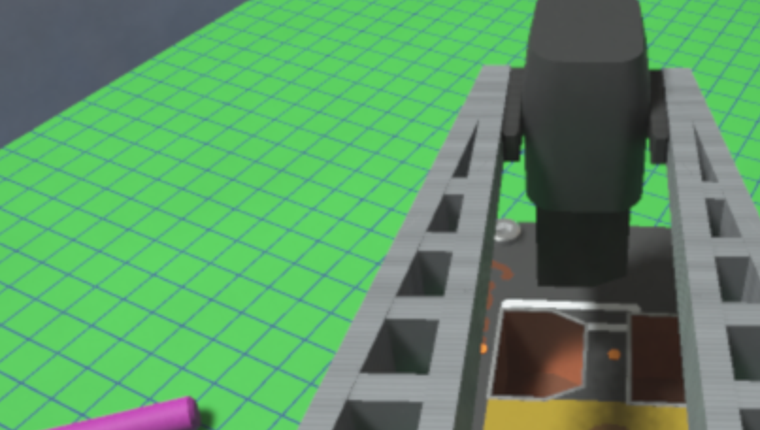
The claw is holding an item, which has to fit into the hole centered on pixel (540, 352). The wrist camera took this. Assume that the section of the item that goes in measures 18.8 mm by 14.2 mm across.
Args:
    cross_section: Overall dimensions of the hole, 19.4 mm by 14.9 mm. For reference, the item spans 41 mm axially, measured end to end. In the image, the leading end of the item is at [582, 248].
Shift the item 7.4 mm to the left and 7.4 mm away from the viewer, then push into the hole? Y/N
No. That move goes the wrong way. Shift the item 7.4 mm to the left and 7.4 mm toward the viewer. Then push it straight in.
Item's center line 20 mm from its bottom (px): [584, 151]
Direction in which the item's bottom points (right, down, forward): [-0.01, 0.75, 0.66]
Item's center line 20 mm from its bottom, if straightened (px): [584, 151]
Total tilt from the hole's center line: 0°
